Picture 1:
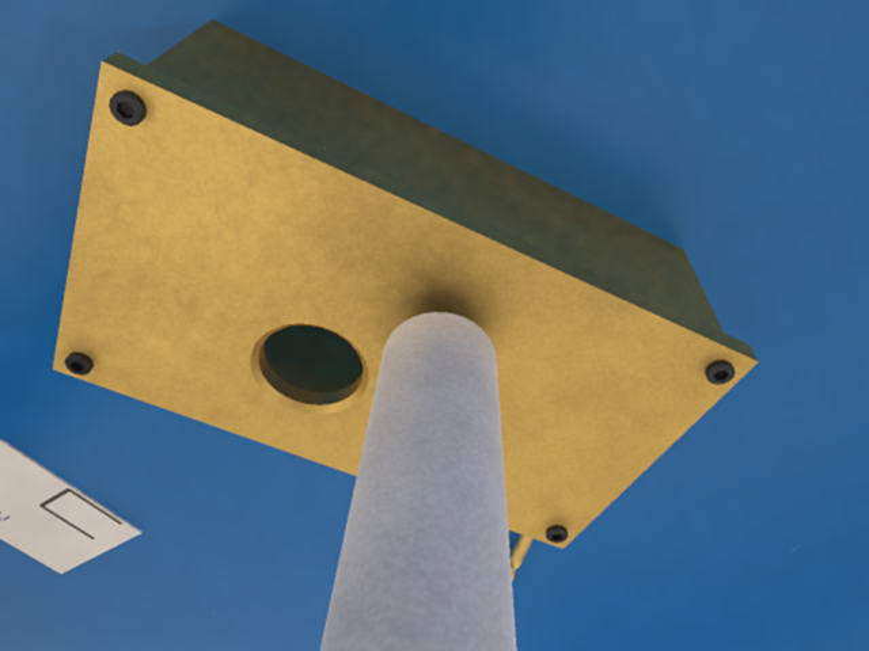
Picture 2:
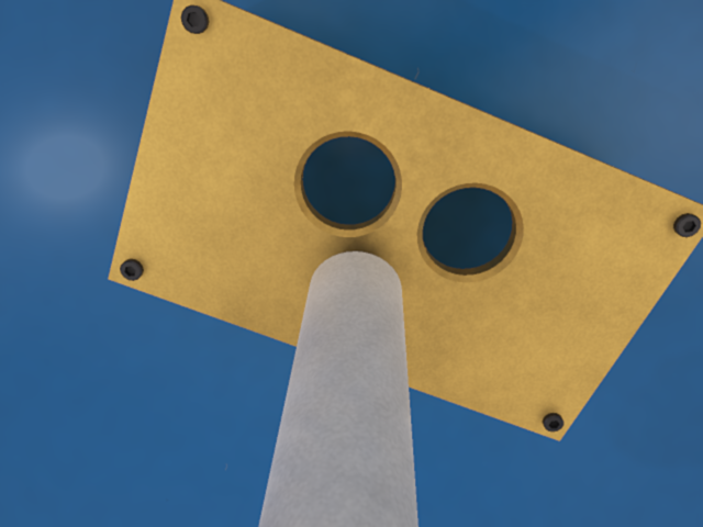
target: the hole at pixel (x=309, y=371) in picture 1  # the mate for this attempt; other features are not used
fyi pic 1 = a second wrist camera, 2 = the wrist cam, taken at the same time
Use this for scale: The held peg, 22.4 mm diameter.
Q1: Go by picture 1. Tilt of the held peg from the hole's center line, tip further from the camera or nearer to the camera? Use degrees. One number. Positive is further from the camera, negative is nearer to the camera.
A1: 7.2
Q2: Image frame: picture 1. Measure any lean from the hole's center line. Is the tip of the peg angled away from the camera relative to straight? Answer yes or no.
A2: yes
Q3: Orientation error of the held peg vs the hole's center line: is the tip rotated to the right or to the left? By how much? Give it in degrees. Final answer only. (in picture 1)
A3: Right, 0.8 degrees
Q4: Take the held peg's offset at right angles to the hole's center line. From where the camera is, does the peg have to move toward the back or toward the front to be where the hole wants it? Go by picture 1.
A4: back
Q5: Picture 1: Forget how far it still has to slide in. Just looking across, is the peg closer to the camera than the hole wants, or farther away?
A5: closer
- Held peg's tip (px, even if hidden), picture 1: [439, 356]
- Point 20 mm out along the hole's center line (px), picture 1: [288, 438]
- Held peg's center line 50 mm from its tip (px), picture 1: [425, 556]
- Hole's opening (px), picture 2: [469, 234]
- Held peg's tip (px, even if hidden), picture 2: [355, 287]
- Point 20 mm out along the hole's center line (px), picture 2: [485, 266]
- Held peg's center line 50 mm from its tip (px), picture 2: [344, 449]
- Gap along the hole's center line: 5.8 mm
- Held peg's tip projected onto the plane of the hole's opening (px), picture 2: [356, 278]
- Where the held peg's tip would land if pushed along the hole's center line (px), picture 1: [441, 338]
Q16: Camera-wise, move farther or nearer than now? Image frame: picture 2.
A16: Nearer
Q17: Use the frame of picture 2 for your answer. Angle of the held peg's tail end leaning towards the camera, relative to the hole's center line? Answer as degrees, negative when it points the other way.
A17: -7.0
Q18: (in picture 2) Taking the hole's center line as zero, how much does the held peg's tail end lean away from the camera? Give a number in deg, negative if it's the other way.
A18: 7.0
